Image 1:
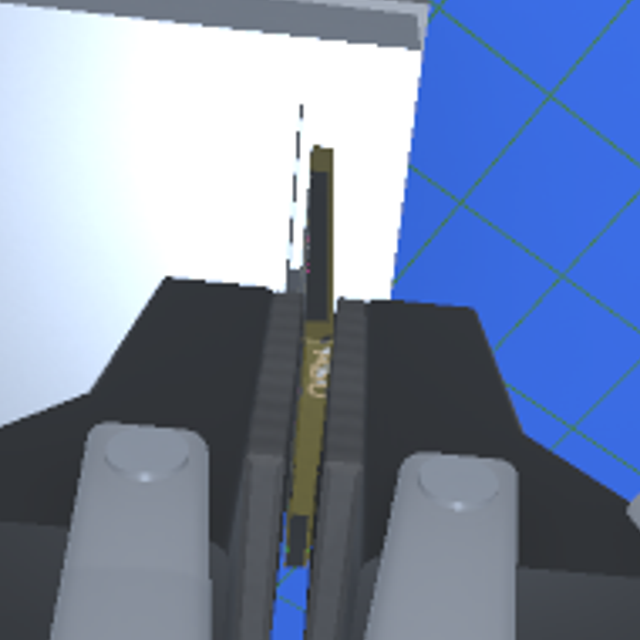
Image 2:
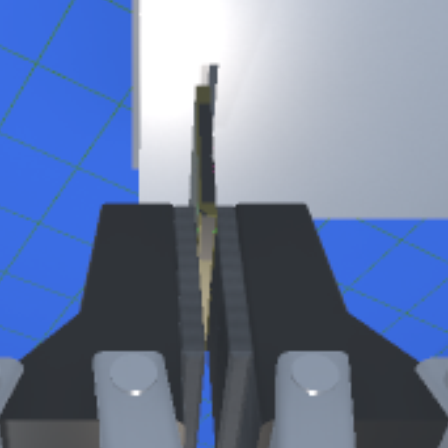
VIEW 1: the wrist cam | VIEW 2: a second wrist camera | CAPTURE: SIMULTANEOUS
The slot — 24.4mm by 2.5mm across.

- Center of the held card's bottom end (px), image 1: (312, 253)
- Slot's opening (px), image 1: (302, 216)
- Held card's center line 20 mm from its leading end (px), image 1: (308, 372)
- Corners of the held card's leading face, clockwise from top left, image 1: (311, 143), (333, 145), (313, 349), (293, 348)
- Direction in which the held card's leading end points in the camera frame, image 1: [-0.03, -0.61, 0.79]
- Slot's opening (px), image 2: (204, 130)
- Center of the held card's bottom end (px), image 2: (198, 156)
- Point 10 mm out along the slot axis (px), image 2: (208, 170)
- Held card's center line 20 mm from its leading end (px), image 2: (200, 236)
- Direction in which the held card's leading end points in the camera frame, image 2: [0.05, -0.62, 0.78]
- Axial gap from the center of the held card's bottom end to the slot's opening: 7 mm
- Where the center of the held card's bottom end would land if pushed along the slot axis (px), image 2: (195, 127)
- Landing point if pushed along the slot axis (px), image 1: (315, 224)

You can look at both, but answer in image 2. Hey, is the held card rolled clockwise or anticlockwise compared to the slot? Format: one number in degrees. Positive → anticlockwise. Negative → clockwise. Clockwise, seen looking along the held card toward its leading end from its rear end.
0.0

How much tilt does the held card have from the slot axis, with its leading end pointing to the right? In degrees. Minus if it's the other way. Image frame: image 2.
+1.8

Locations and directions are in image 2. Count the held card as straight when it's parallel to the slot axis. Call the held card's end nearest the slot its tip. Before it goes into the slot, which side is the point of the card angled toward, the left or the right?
It's angled toward the right.

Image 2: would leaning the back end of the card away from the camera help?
yes

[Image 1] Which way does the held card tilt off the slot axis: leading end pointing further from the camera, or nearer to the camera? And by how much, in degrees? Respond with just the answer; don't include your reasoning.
6.3 deg nearer

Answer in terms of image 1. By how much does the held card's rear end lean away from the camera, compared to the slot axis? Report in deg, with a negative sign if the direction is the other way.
+6.3
